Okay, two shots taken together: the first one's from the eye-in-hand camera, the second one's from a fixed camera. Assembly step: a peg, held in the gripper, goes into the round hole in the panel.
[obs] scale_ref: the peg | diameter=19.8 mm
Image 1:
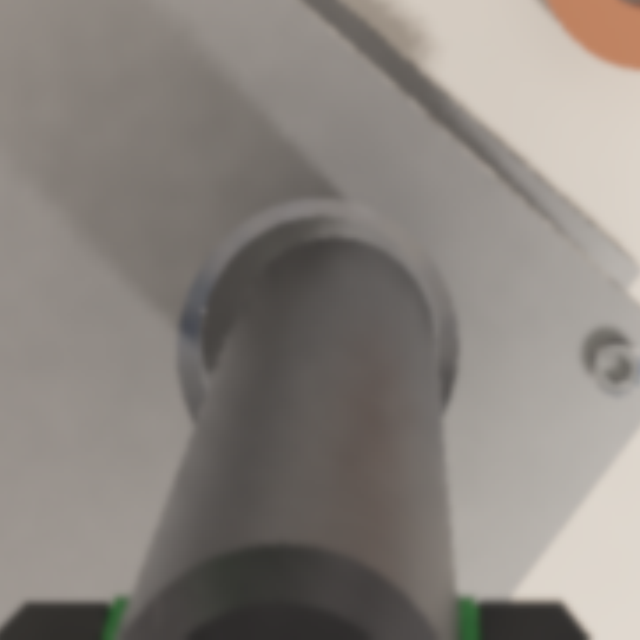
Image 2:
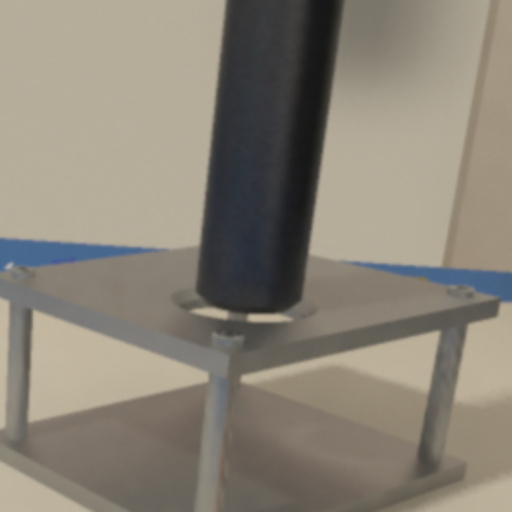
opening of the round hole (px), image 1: (318, 347)
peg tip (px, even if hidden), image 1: (334, 339)
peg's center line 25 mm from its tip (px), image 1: (323, 422)
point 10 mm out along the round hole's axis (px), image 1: (312, 378)
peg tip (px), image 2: (246, 304)
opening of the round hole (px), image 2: (242, 302)
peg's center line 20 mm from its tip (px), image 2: (260, 196)
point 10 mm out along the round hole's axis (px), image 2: (248, 250)
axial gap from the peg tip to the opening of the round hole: 0.2 mm
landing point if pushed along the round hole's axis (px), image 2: (246, 305)
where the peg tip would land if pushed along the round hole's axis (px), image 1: (334, 339)
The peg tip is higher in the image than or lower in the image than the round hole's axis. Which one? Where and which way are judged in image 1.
higher
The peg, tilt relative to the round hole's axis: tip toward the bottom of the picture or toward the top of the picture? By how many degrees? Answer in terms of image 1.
0 deg
